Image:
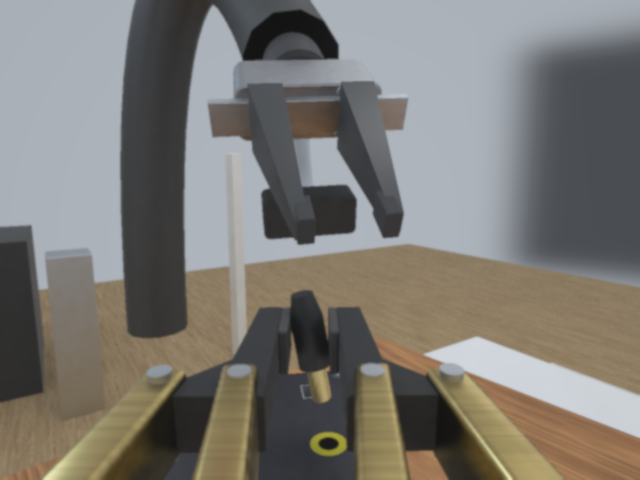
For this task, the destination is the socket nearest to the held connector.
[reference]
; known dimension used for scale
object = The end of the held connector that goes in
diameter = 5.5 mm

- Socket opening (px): [328, 443]
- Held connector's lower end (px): [322, 399]
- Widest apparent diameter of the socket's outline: 21 px
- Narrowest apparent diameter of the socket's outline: 13 px
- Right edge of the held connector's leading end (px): [328, 398]
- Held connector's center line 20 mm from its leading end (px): [309, 334]
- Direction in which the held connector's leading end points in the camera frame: [0.18, 0.97, 0.16]
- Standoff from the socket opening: 11.8 mm
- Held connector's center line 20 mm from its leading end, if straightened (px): [322, 333]
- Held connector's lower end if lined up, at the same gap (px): [328, 405]
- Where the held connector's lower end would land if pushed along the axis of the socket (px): [322, 437]
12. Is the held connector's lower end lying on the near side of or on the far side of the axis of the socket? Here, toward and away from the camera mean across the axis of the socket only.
Far side
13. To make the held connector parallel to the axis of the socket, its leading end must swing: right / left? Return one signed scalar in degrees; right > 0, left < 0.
-10
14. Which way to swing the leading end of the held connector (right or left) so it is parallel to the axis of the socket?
Left
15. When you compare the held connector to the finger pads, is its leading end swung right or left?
Right
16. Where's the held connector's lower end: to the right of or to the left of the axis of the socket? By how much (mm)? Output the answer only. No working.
1.8 mm left
